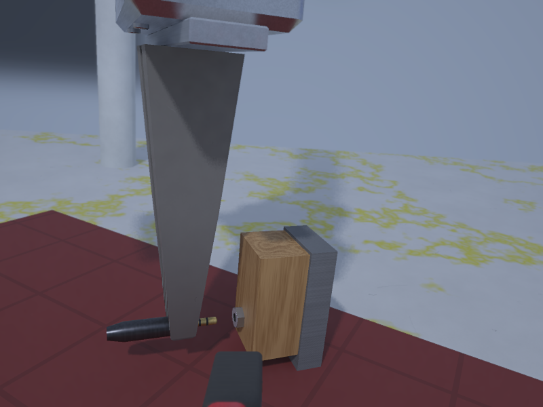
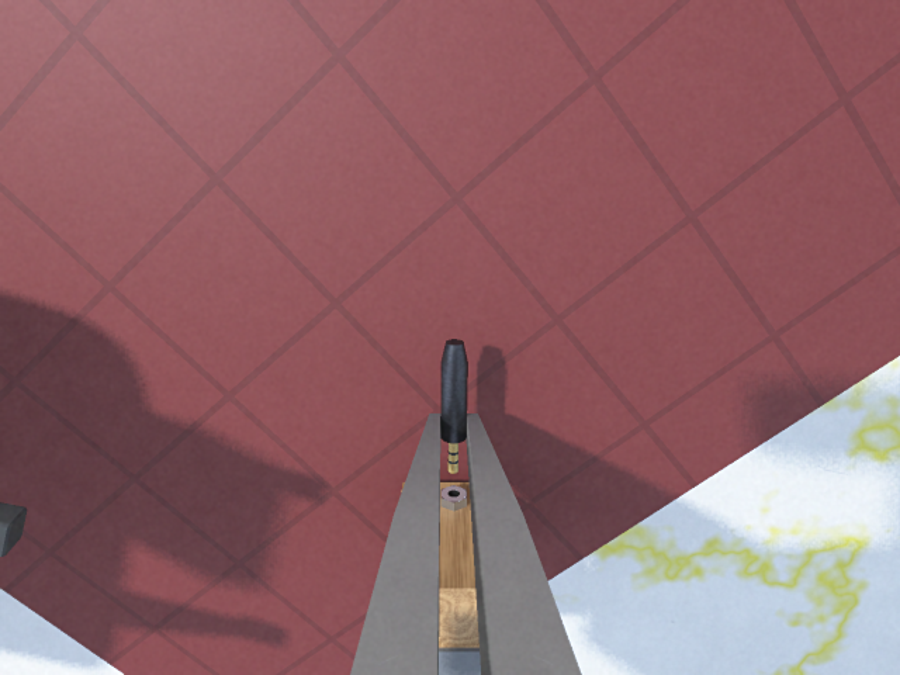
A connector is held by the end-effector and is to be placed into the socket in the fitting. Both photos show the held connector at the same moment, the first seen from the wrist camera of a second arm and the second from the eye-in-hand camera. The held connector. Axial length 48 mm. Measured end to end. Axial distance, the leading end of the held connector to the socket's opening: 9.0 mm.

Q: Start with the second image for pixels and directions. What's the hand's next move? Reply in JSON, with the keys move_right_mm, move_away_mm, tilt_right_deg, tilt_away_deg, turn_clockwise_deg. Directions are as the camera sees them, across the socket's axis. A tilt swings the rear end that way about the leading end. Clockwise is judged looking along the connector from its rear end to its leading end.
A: {"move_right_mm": 0.3, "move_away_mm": 0.0, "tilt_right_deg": 0, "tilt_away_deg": 0, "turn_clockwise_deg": 0}
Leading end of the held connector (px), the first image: [216, 320]
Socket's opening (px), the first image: [234, 317]
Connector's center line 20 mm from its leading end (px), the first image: [173, 325]
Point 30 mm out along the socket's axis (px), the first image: [171, 325]
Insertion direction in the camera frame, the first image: [0.93, -0.03, 0.36]
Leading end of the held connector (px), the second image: [453, 471]
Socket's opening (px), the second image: [453, 493]
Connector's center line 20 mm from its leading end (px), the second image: [453, 421]
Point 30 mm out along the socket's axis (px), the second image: [454, 418]
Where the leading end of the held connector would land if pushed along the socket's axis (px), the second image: [452, 493]
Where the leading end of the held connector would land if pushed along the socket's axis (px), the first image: [234, 317]
